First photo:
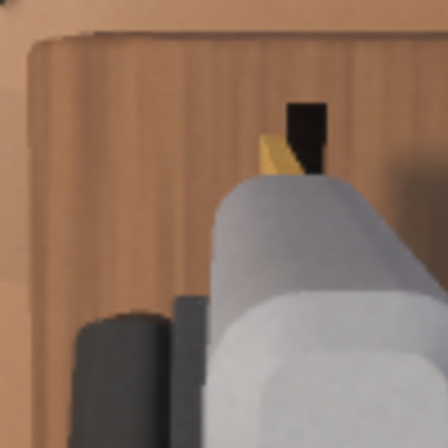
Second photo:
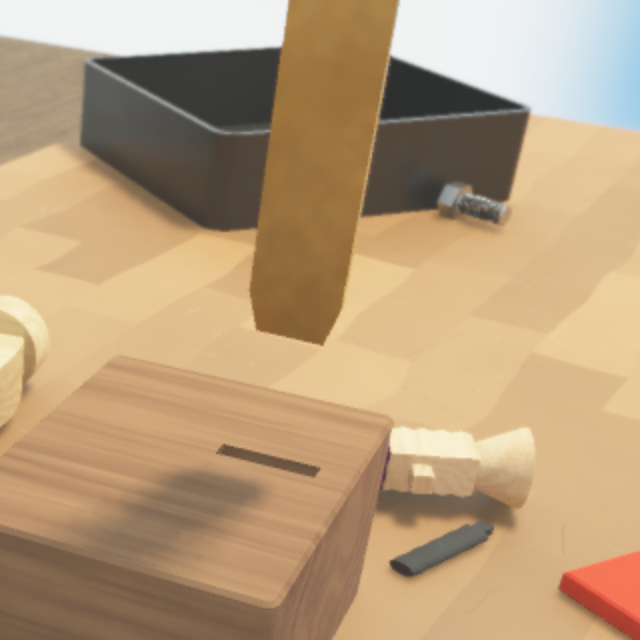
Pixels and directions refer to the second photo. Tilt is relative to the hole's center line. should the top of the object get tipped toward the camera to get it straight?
no
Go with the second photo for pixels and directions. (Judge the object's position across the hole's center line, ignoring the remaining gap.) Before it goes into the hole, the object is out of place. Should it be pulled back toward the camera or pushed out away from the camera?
Pulled back
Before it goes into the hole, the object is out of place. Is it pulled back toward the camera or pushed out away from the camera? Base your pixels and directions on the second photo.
Pushed out
